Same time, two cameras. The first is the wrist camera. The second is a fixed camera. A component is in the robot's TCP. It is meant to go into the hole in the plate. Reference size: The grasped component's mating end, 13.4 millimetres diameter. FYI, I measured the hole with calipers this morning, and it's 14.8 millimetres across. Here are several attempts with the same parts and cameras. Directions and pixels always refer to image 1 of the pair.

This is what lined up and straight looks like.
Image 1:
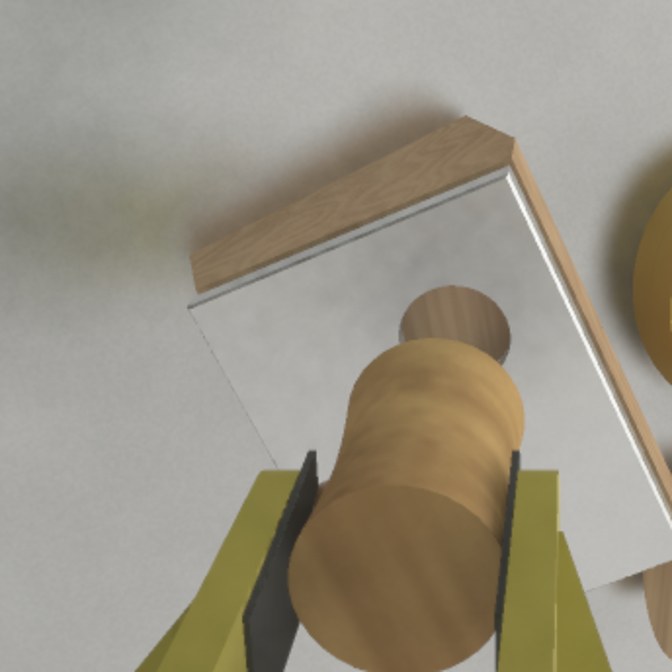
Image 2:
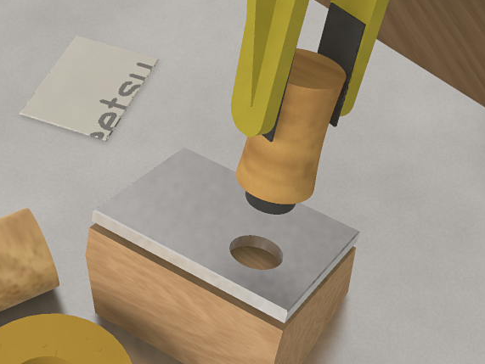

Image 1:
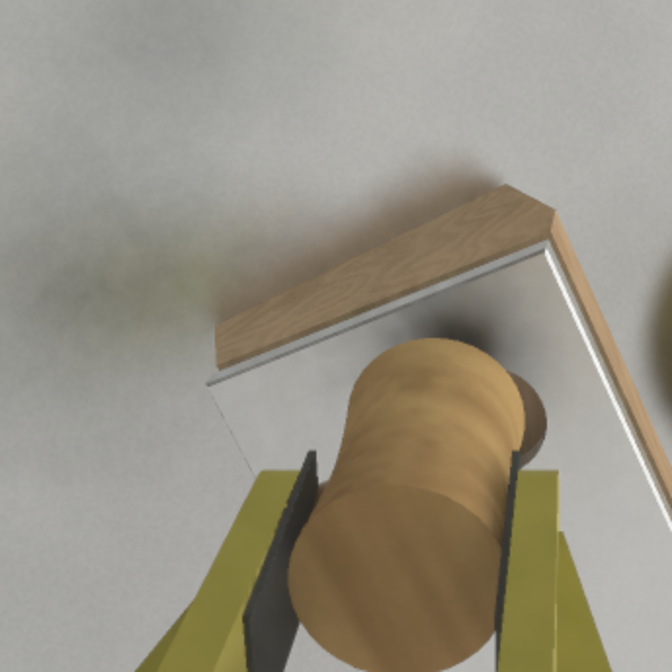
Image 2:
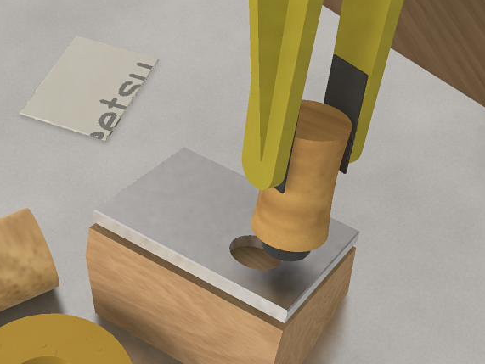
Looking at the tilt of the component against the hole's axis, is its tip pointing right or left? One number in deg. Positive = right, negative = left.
-3

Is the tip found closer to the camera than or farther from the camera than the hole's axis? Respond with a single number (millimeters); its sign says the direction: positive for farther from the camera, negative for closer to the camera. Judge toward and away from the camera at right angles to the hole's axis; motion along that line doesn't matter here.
-4
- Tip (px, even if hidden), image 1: [441, 396]
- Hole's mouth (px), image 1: [487, 422]
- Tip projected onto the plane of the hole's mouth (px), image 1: [446, 382]

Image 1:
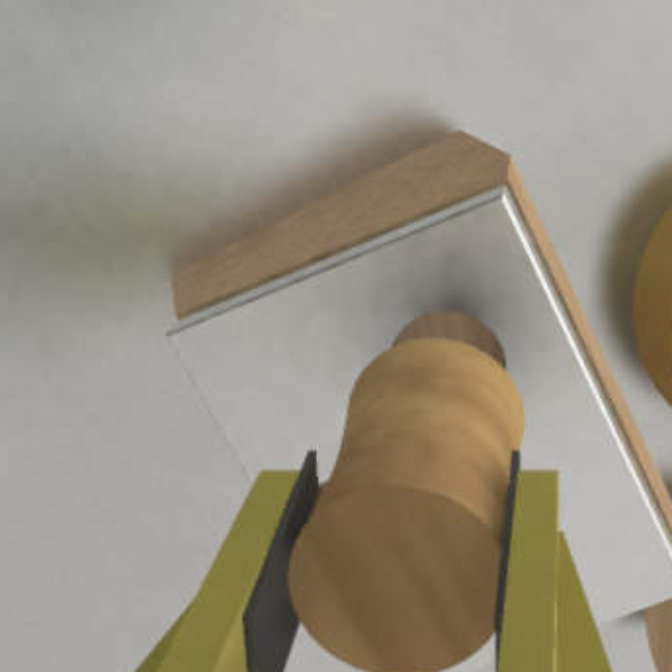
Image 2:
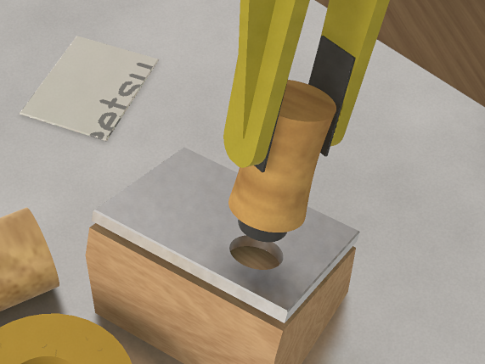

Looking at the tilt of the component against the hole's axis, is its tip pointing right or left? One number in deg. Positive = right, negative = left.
0

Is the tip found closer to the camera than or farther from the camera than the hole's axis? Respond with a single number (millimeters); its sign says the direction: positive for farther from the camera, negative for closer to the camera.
0
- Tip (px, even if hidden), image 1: [441, 396]
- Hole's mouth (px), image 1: [447, 365]
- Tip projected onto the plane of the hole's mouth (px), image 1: [447, 366]
